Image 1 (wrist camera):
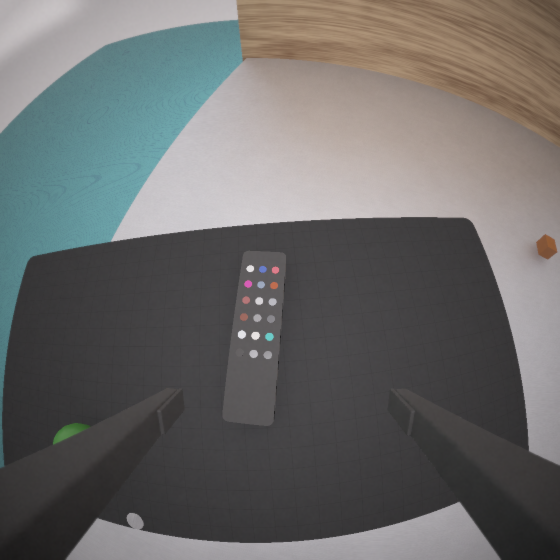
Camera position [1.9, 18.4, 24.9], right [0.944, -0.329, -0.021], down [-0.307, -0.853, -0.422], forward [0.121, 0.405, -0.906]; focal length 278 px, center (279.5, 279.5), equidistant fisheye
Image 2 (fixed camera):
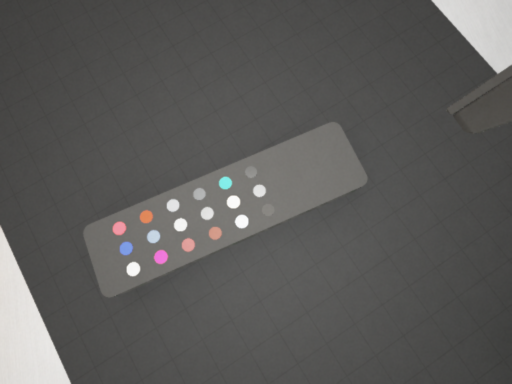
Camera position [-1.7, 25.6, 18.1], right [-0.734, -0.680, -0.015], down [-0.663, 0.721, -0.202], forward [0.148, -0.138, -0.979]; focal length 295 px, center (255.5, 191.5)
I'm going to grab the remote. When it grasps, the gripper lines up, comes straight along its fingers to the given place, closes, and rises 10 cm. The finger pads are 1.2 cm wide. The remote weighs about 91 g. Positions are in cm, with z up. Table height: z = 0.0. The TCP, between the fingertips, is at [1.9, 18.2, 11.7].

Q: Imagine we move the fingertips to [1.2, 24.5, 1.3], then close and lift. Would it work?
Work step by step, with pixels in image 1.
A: Open fingertips: [200, 335] and [312, 337]
Their height above the table: 1.3 cm
Way in: clear.
The fingers overlap it by 0.7 cm from their tips.
Width at the pads: 4.2 cm
Once gripped, the pads press on it head-on.
Weight: about 91 g
Center of mass: [257, 333]
The pads can hold that.
Answer: Yes.

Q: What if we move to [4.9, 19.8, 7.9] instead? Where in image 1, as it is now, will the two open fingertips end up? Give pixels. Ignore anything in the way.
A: [244, 362] and [399, 358]

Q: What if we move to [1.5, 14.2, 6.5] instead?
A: [224, 458] and [377, 455]

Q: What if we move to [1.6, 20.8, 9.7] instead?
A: [179, 358] and [353, 360]

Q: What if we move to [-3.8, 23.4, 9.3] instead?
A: [105, 341] and [249, 351]
